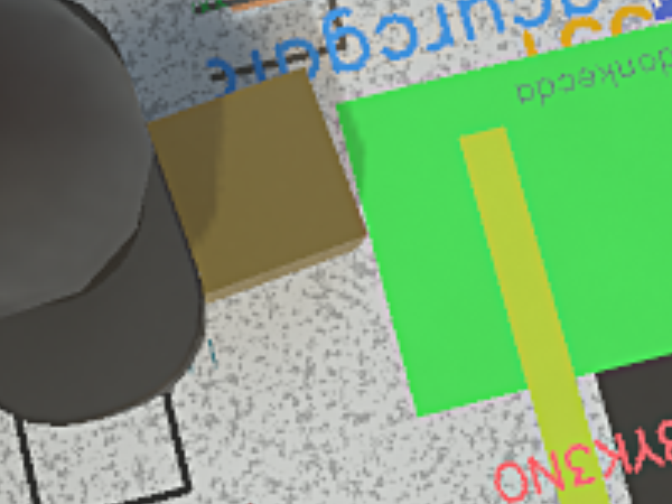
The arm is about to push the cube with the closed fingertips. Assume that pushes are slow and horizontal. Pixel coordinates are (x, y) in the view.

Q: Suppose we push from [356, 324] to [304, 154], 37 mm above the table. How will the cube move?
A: It slides, and turns counterclockwise by about 40° (seen from above).

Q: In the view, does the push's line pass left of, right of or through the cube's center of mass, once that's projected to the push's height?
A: Right of it

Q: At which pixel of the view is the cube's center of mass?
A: [250, 191]

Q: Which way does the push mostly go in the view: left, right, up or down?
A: up
